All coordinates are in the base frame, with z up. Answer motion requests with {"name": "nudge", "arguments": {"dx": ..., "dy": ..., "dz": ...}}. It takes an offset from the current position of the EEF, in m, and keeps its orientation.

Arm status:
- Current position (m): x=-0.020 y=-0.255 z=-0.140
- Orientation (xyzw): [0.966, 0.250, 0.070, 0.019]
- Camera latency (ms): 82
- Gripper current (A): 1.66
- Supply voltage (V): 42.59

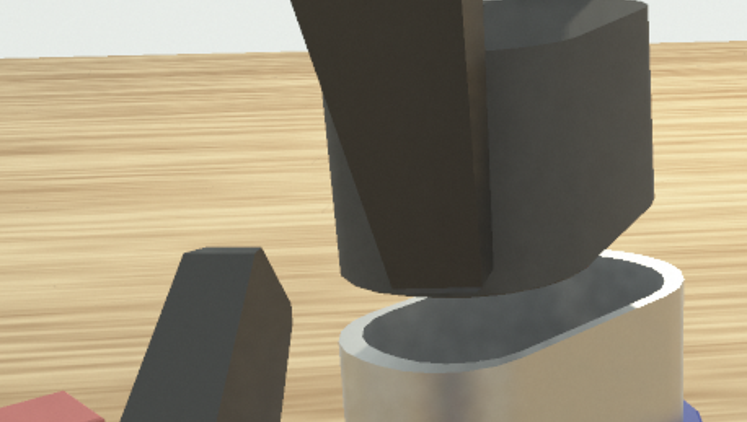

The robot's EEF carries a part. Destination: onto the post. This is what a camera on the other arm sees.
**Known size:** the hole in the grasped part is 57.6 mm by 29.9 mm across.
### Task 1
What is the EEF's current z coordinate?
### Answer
-0.140 m

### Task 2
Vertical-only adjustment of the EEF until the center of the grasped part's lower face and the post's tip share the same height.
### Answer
{"name": "nudge", "arguments": {"dx": 0.000, "dy": 0.000, "dz": -0.011}}

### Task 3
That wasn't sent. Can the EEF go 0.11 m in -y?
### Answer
{"name": "nudge", "arguments": {"dx": 0.000, "dy": -0.110, "dz": 0.000}}
